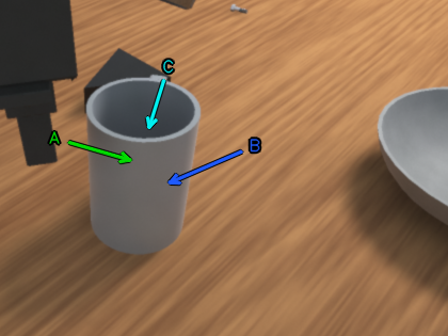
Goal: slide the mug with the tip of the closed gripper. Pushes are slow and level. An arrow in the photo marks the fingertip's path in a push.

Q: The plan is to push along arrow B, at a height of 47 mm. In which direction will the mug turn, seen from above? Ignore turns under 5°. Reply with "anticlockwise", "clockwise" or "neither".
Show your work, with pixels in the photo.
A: The push goes from (241, 151) to (170, 182).
In the photo, it goes mostly left.
The center of mass is at (141, 169).
The push's line passes below the center of mass.
Pushing left, below the center of mass, turns it clockwise.
Answer: clockwise
